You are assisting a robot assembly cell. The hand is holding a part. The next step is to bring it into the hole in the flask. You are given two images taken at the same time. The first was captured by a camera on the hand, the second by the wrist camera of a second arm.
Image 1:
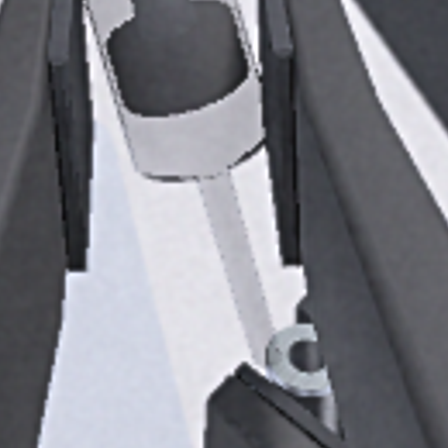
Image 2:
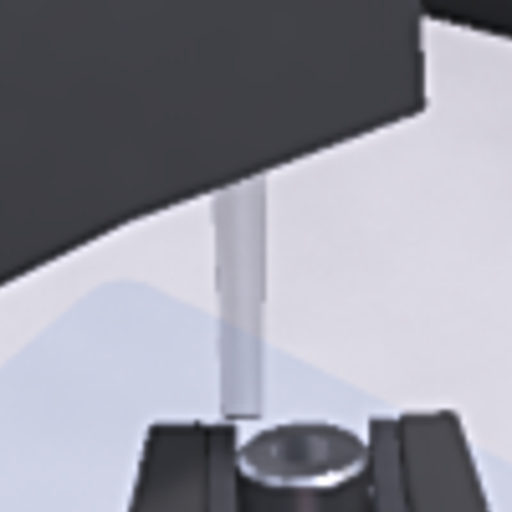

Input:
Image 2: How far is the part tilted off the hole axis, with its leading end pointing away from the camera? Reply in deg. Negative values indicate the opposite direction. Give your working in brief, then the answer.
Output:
If it were straight, the part would be seen about 65° from end-on
It's seen about 84° from end-on
Its rear end leans 84 - 65 = 19° farther from the camera, so its leading end points closer to the camera
So: -19
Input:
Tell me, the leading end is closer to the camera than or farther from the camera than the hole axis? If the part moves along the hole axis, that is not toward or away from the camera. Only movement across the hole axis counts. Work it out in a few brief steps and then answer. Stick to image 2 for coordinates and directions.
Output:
Image 2: leading end at (242, 416), hole at (302, 449)
Image 1: leading end at (267, 358), hole at (307, 356)
Let g be the gap along the axis, d the offset away from image 2's camera, and s the offset to the right in image 2
s ≈ -3.8 mm
In image 2 it looks 2.2 mm out along the axis: 0.9 g + 0.44 d + 0.01 s = 2.2
In image 1 it looks -4.1 mm across the axis (right is positive): -0.82 d + 0.57 s = -4.1
Solving: g = 1.3 mm, d = 2.4 mm
So: Farther
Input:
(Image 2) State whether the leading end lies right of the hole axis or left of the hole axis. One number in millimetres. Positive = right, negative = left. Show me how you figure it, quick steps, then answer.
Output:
Leading end at (242, 416), hole at (302, 449)
Gap along the axis ≈ 1.4 mm
Pushed straight in, it lands at (244, 436)
Its miss has a component of 57.9 px left
Scale that way ≈ 15.19 px/mm
Offset = 57.9 / 15.19 = 3.8 mm
So: -3.8
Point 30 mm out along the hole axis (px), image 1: (298, 110)
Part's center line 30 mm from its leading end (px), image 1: (183, 77)
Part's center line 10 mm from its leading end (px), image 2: (239, 262)
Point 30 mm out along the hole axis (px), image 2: (272, 1)
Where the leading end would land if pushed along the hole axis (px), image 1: (267, 369)
